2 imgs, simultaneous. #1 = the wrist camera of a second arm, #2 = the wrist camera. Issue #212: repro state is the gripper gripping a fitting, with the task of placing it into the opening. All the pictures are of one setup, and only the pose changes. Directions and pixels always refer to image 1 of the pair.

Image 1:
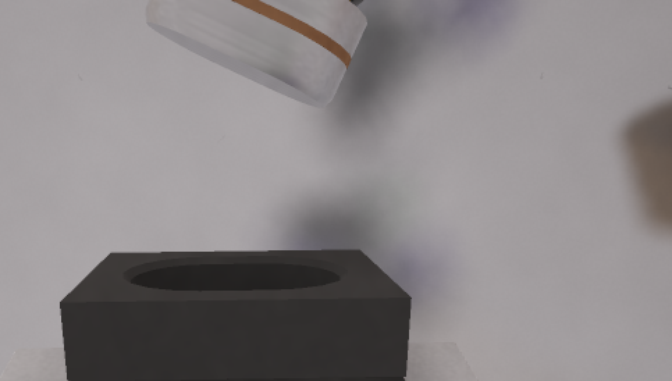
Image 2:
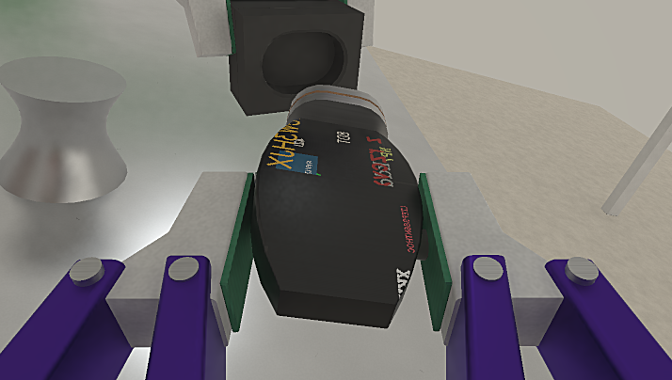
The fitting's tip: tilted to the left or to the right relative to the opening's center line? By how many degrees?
25 degrees left
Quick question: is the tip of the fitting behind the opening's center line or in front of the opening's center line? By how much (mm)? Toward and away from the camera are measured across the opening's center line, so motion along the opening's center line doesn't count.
6.8 mm behind
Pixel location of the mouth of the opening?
(235, 271)

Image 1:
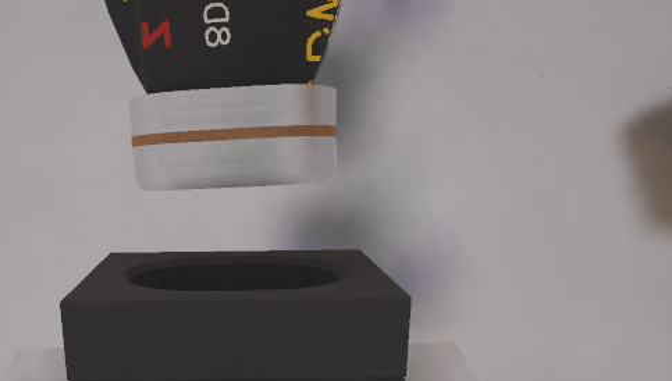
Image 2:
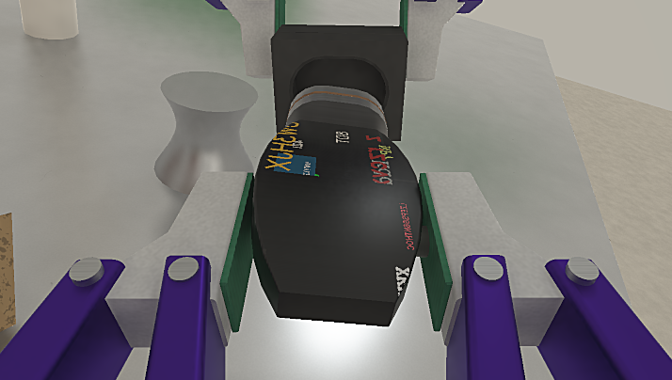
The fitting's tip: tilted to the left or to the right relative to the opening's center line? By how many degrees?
2 degrees right
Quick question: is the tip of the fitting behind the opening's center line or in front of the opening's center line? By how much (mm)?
3.5 mm behind
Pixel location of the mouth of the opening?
(235, 271)

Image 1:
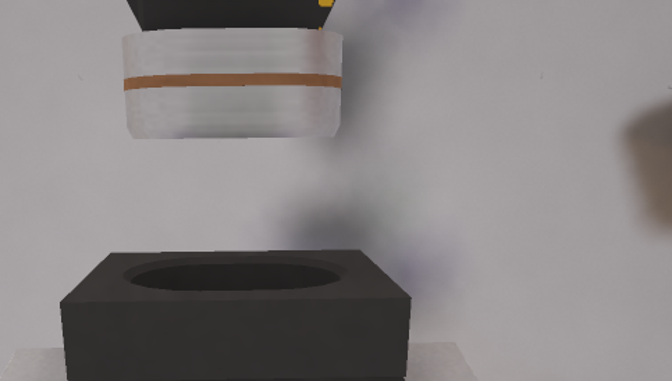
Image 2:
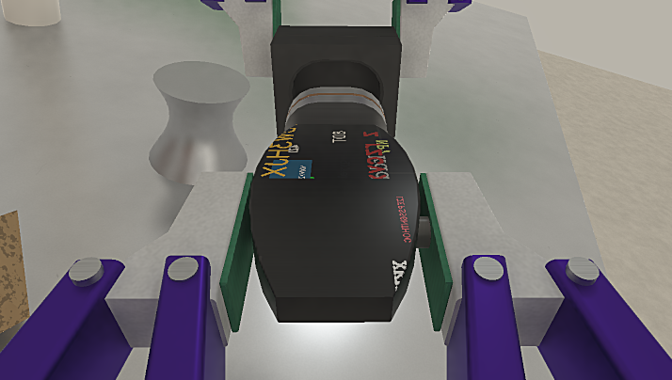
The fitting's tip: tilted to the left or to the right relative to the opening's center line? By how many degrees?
0 degrees
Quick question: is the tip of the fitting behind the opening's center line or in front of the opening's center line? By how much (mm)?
0.0 mm
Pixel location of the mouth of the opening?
(235, 271)

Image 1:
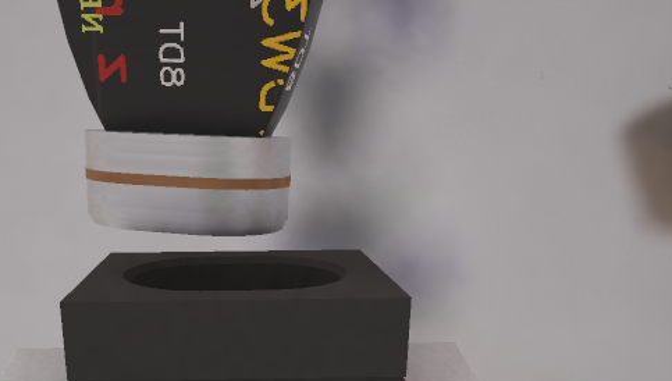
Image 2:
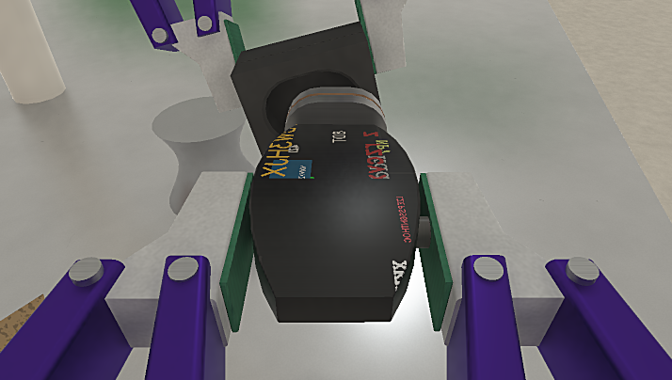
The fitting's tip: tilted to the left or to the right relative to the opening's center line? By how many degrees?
3 degrees left
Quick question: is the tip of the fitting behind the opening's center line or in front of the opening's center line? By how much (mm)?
1.6 mm behind
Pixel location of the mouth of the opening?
(235, 271)

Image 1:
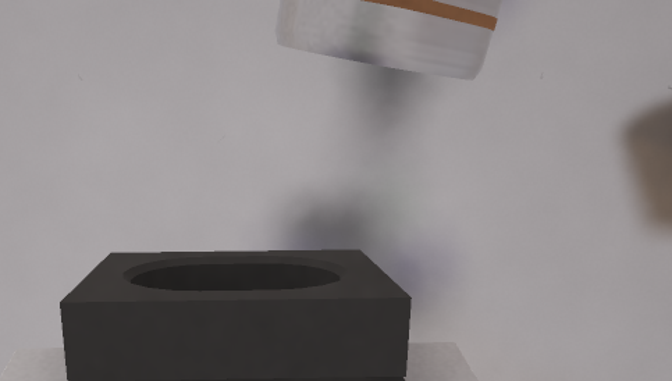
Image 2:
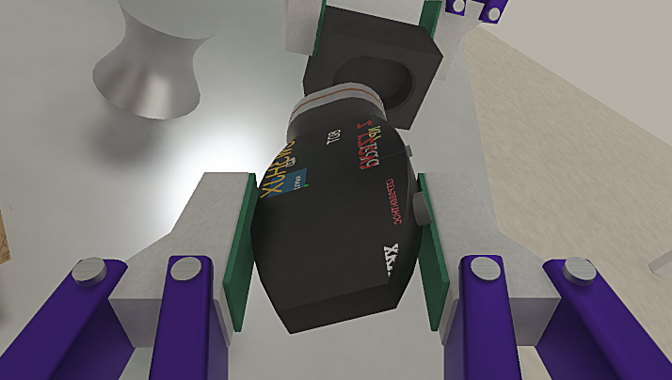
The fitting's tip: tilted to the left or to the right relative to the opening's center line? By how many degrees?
11 degrees left
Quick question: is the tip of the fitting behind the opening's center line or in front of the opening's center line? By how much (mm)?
1.1 mm in front
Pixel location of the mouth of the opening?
(235, 271)

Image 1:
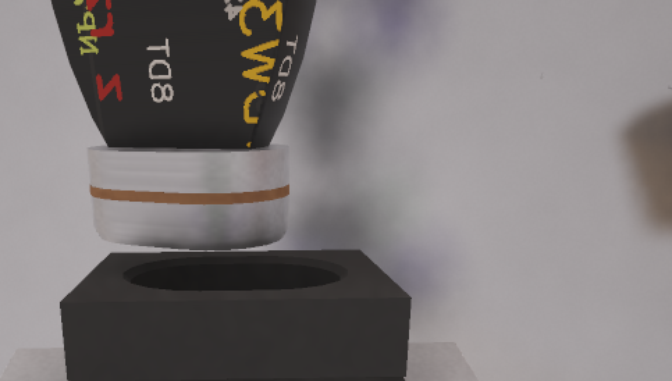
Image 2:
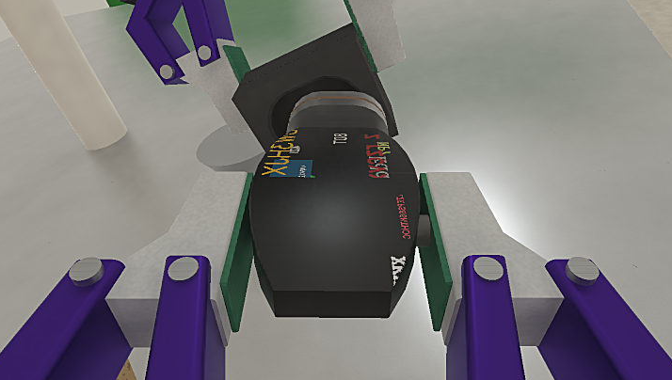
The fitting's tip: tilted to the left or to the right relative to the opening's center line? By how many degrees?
0 degrees
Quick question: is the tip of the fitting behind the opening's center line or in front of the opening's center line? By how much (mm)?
1.9 mm behind
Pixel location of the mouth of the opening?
(235, 271)
